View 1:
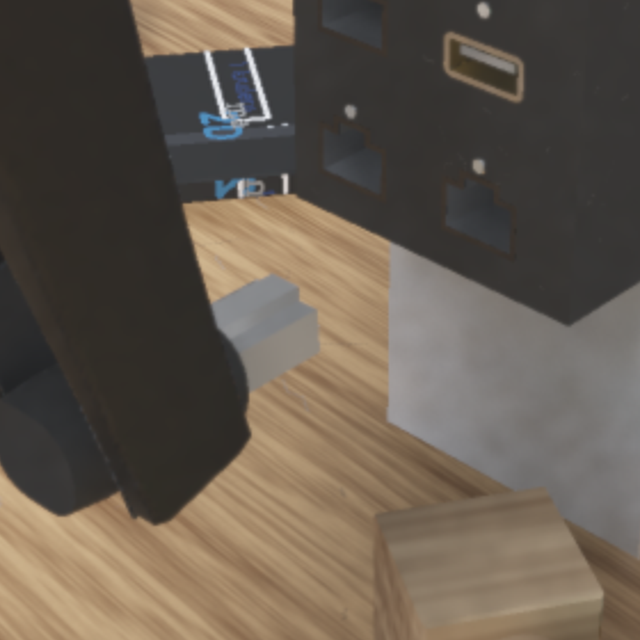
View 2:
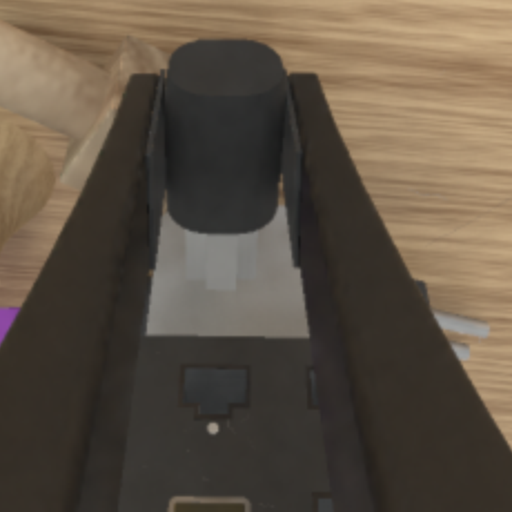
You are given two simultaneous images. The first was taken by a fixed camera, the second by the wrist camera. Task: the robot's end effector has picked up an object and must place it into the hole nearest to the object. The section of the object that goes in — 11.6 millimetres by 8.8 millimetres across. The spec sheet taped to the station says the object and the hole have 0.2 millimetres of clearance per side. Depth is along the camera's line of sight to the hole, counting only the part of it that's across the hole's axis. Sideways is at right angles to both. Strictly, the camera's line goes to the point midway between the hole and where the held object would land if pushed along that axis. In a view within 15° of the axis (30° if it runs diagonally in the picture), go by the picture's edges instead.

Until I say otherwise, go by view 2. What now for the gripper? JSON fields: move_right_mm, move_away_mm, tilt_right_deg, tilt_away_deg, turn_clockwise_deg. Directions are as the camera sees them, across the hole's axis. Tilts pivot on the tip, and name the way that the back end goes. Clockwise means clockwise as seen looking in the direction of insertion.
{"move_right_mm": -1.3, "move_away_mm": 0.1, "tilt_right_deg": -1, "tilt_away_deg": -2, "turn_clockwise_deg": 2}

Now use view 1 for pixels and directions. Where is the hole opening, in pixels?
(478, 218)

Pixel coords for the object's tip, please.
(289, 314)

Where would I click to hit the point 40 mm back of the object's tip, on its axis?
(48, 449)

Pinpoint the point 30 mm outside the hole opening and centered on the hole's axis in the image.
(331, 299)

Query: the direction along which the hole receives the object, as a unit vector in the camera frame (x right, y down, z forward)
[0.70, -0.36, 0.62]

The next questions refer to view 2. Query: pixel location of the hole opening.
(214, 385)

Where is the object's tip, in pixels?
(220, 264)

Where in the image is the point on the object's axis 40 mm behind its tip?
(225, 80)

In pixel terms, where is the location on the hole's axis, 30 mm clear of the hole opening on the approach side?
(213, 288)

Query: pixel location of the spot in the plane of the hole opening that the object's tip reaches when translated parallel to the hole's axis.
(221, 386)

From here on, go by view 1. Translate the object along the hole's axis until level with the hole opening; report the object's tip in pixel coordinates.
(471, 214)

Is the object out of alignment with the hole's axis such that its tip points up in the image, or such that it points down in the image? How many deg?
up, 0.4°

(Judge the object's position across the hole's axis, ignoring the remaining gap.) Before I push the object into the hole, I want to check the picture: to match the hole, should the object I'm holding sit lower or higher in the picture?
lower

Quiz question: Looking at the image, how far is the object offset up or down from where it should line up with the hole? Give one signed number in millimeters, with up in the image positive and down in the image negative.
+0.9 mm

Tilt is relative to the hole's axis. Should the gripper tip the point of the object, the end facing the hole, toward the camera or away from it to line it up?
Away from it

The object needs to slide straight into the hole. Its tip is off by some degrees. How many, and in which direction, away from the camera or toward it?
2.0 degrees, toward the camera.
